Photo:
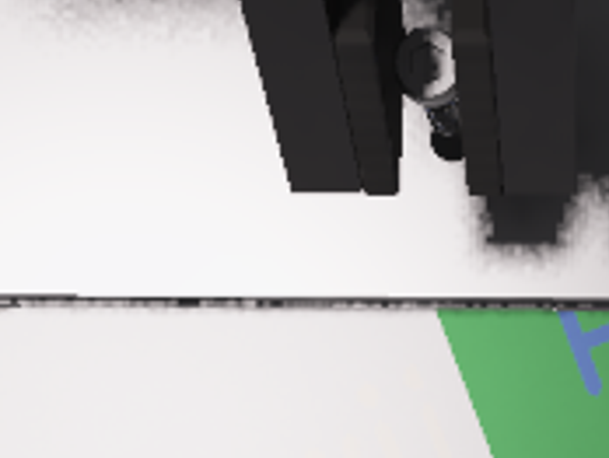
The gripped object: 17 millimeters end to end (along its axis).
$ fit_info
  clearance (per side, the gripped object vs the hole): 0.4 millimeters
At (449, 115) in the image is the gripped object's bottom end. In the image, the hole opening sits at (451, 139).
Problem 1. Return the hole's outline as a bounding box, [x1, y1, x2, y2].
[430, 116, 473, 161]

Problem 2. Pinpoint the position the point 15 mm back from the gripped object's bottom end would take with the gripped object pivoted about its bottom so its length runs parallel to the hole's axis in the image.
(431, 71)

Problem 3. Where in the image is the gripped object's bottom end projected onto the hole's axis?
(429, 85)

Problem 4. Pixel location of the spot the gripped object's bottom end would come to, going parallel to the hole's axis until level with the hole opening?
(468, 165)

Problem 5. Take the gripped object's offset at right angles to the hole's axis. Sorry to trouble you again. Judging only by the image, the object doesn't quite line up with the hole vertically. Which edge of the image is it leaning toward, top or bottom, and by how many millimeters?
Bottom, 2.1 mm

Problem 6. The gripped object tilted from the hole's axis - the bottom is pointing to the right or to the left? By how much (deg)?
0°
